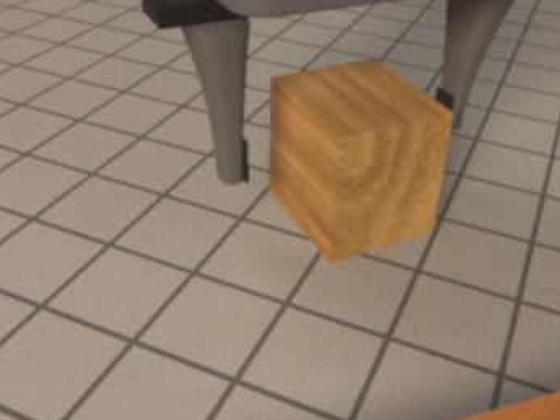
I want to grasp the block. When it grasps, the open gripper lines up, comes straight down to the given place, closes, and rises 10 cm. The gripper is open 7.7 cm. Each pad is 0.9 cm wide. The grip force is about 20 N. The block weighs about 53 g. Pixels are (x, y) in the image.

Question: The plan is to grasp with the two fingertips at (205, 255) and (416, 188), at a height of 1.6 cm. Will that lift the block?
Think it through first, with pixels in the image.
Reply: Way in: a finger hits the block at (420, 104).
Answer: No
